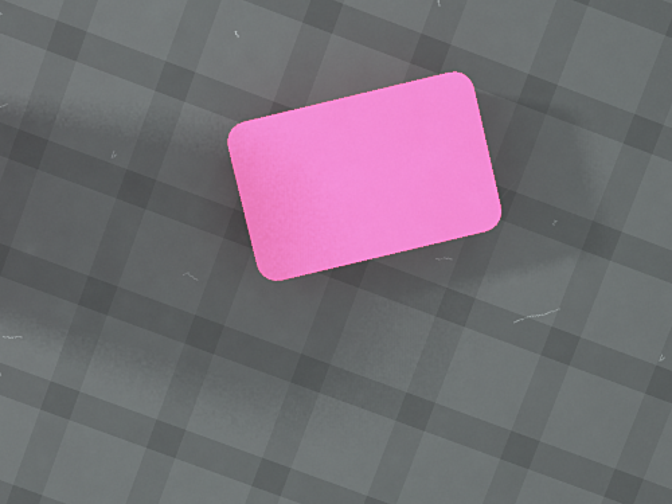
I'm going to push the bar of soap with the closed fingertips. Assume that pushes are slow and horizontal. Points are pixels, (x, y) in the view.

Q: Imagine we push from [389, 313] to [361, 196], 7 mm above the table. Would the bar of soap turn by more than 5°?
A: No.
